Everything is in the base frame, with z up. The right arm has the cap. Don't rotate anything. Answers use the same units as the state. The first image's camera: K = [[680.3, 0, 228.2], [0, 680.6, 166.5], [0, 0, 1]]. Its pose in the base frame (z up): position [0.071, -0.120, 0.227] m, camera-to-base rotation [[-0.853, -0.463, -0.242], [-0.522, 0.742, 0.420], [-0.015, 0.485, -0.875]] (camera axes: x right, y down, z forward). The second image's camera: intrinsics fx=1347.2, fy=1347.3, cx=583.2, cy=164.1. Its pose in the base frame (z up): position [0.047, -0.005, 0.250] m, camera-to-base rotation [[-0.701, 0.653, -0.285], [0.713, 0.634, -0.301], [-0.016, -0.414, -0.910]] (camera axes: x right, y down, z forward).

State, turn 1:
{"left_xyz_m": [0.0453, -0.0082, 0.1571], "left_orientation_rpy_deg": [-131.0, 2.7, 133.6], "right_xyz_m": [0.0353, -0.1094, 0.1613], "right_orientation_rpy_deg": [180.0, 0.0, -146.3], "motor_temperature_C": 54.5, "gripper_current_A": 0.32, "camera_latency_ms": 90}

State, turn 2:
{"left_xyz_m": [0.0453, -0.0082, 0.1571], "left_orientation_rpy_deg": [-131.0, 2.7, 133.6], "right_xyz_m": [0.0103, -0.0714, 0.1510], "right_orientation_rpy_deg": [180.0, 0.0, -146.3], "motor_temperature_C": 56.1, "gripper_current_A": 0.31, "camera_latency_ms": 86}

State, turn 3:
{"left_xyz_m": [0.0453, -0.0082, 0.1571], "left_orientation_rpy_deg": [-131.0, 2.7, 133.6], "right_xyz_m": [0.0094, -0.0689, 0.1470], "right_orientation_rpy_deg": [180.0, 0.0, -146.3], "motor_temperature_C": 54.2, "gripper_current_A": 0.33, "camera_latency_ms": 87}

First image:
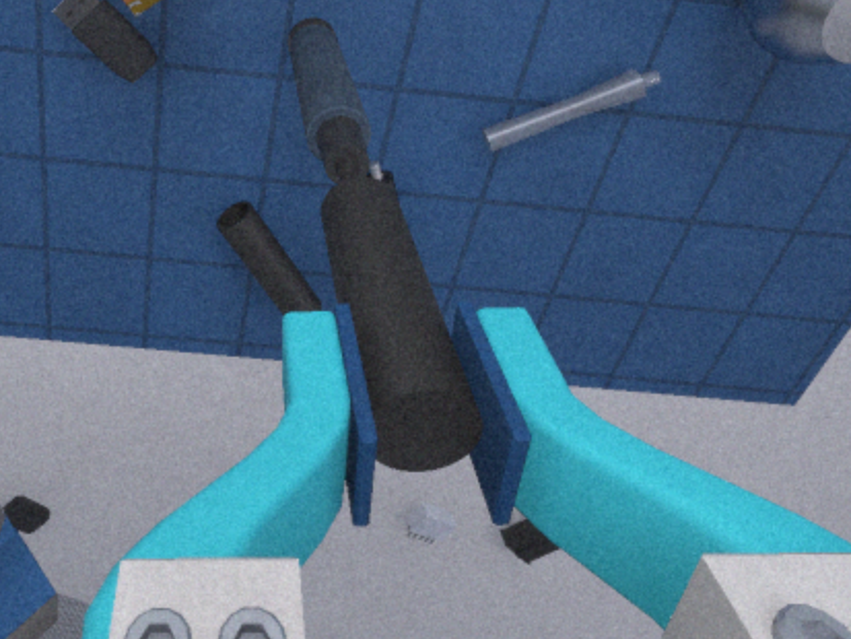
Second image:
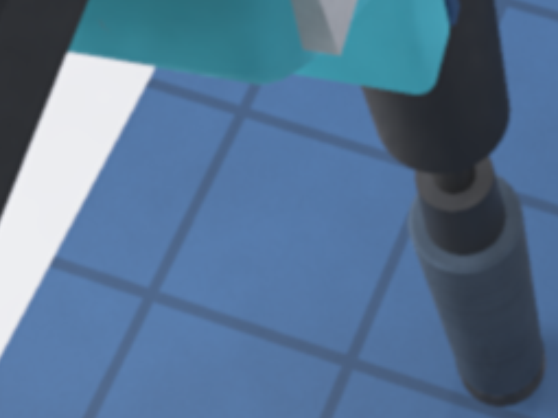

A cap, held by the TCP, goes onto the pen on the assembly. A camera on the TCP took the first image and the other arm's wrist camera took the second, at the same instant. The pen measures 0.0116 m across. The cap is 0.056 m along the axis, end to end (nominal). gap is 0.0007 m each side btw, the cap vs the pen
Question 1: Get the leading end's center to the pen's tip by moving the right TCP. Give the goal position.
[0.0097, -0.0693, 0.1391]

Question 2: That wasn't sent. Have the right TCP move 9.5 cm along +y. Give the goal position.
[0.0094, 0.0261, 0.1470]

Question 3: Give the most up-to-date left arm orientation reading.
[-131.0, 2.7, 133.6]
